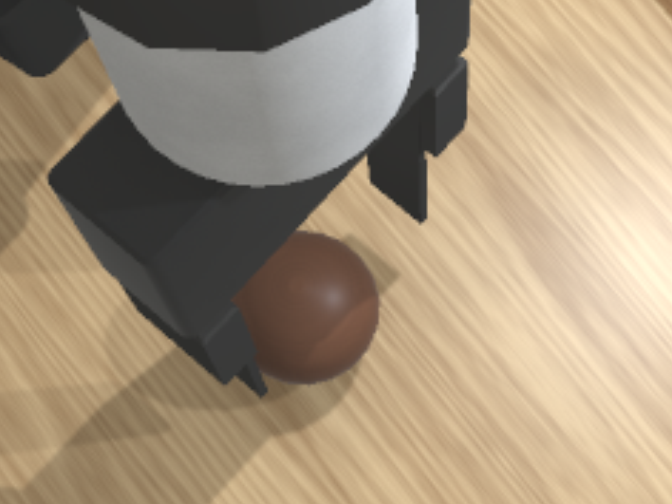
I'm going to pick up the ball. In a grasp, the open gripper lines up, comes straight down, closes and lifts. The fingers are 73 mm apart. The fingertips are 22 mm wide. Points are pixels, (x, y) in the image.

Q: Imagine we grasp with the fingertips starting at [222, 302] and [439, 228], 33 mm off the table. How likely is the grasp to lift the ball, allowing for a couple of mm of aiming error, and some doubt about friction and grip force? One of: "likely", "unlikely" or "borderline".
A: borderline
